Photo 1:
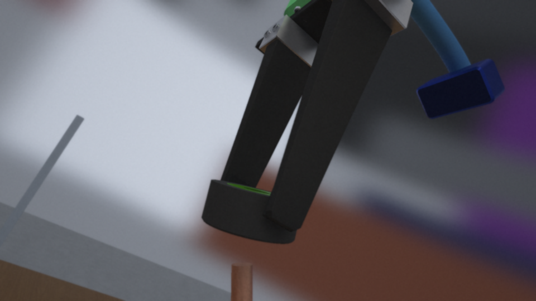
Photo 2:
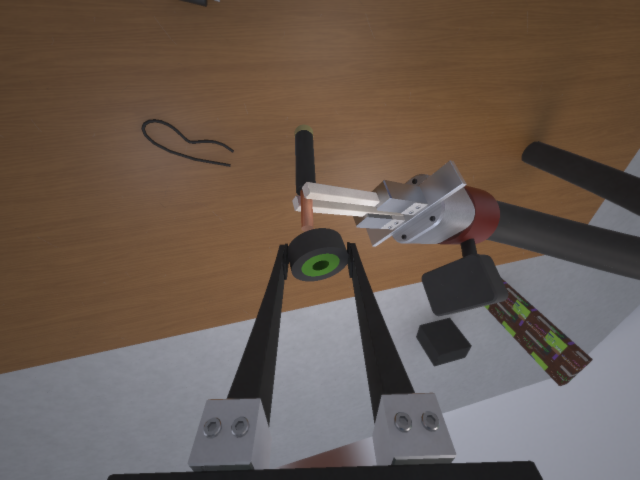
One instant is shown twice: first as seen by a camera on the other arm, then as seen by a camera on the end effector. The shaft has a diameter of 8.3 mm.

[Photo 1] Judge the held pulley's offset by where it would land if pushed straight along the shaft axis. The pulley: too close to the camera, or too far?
Too close
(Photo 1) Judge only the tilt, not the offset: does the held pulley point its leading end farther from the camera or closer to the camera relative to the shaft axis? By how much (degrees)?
Farther, 6°
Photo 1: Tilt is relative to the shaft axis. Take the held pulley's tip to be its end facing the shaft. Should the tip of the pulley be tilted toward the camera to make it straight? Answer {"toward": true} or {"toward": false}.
{"toward": true}
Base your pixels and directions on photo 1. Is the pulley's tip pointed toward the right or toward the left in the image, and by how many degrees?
Toward the left, 14°
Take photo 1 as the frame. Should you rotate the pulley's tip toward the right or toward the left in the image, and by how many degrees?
Toward the right, 14°
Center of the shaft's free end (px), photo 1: (242, 264)
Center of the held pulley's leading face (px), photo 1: (247, 229)
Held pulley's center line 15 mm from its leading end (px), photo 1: (257, 191)
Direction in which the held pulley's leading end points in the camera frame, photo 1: [-0.24, 0.97, -0.08]
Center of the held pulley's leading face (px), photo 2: (314, 246)
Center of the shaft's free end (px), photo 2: (307, 228)
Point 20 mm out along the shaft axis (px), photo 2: (308, 255)
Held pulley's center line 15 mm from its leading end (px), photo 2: (320, 265)
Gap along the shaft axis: 13.4 mm
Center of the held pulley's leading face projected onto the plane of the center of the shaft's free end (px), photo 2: (313, 228)
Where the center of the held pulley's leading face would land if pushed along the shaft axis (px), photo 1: (247, 265)
